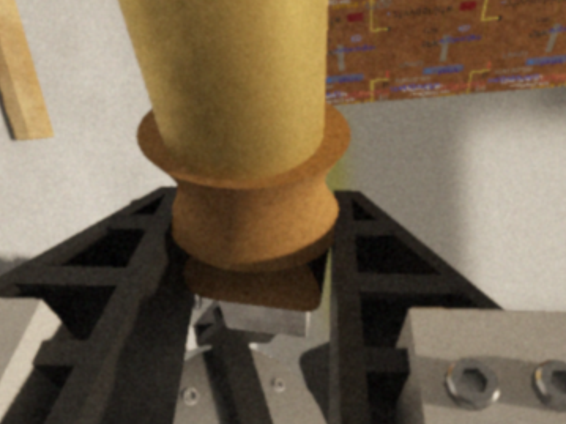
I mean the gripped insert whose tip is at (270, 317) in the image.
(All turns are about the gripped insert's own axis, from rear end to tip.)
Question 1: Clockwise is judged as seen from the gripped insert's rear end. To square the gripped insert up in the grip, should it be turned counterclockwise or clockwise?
Counterclockwise

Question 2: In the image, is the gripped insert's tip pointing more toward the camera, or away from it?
Away
